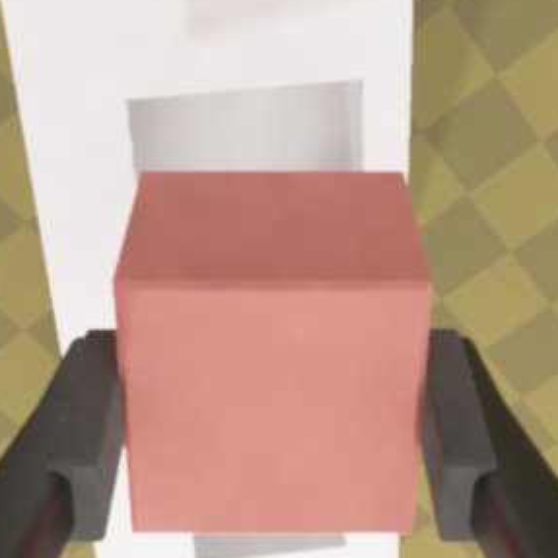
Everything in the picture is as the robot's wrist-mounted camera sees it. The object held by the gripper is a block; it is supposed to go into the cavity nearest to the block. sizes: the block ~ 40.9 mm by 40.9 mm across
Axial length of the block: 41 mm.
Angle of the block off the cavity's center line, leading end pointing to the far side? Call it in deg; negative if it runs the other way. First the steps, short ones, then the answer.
Leading end at (272, 285)
30 mm back along its center line: (272, 379)
If it were straight, that would be at (299, 389)
The difference has a component of 15.7 px to the near side
At about 5.62 px/mm, that's 15.7 / 5.62 = 2.8 mm
Its tail end leans asin(2.8 / 30) = 5° that way, so its leading end points to the far side
=> +5
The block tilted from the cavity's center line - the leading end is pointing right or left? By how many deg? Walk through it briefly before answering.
Leading end at (272, 285)
30 mm back along its center line: (272, 379)
If it were straight, that would be at (299, 389)
The difference has a component of 23.6 px left
At about 6.95 px/mm, that's 23.6 / 6.95 = 3.4 mm
Its tail end leans asin(3.4 / 30) = 7° that way, so its leading end points right
=> right, 7°
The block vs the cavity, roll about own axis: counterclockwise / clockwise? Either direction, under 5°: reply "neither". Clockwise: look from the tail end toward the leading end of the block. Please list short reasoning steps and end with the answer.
Across its leading end, its midline runs from (154, 285) to (389, 285)
Matched to the cavity, that would run from (155, 290) to (389, 280)
So it's rolled about 3° clockwise
=> neither
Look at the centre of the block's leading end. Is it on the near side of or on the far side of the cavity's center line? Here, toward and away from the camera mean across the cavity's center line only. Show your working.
Leading end at (272, 285), cavity at (251, 197)
Gap along the axis ≈ 27.0 mm
Pushed straight in, it lands at (253, 212)
Its miss has a component of 14.3 px to the far side
Scale that way ≈ 4.88 px/mm
Offset = 14.3 / 4.88 = 2.9 mm
=> far side
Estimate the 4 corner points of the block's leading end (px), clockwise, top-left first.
(148, 174), (395, 174), (383, 385), (160, 385)
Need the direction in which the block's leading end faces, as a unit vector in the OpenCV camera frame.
[0.00, -0.50, 0.86]
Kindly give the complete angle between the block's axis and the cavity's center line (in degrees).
8°
